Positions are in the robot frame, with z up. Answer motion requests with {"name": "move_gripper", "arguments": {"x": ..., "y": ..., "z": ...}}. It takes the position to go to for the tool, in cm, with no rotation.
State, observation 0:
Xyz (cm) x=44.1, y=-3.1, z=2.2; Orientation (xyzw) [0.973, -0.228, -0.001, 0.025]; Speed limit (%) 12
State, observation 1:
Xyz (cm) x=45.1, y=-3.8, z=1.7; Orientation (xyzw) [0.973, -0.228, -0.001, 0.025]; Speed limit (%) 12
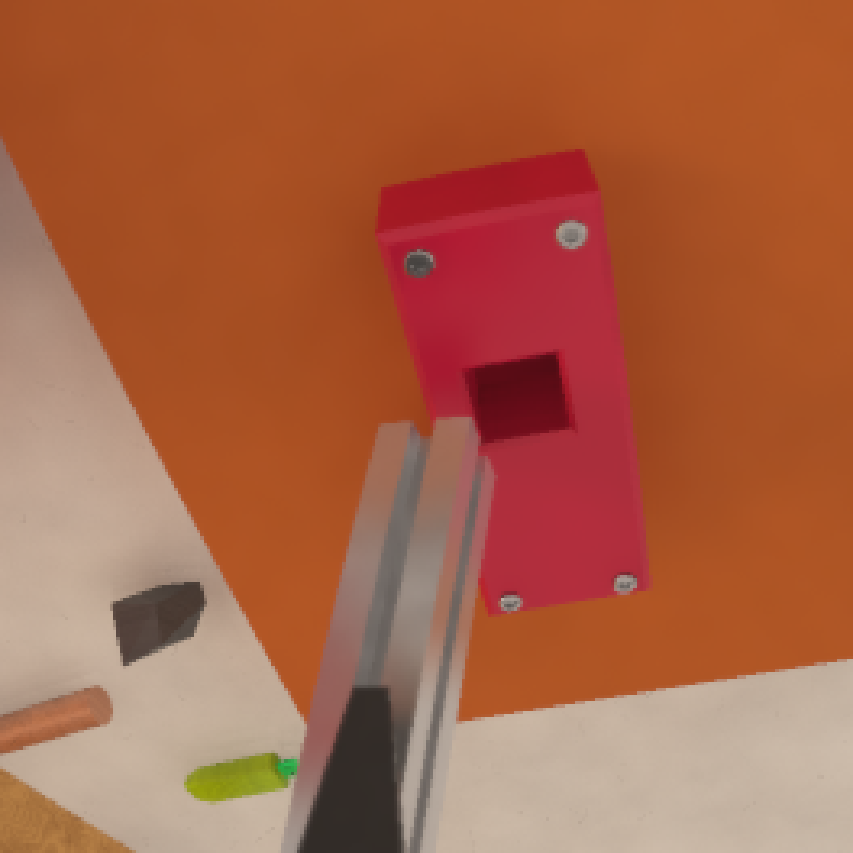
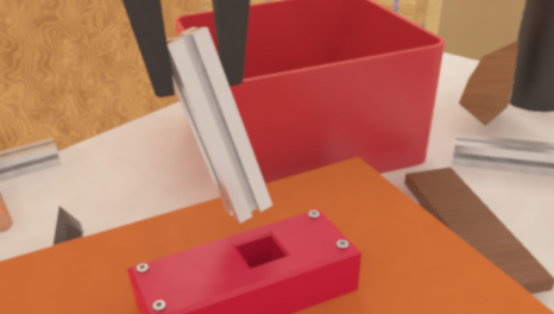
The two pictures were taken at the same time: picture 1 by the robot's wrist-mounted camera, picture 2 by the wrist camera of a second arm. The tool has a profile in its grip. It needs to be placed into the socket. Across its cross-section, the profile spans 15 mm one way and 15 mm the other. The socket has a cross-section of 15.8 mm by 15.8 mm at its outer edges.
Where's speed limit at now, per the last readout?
12%
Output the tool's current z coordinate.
1.7
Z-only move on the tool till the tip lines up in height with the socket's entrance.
{"name": "move_gripper", "arguments": {"x": 45.1, "y": -3.8, "z": 0.6}}
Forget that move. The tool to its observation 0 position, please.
{"name": "move_gripper", "arguments": {"x": 44.1, "y": -3.1, "z": 2.2}}
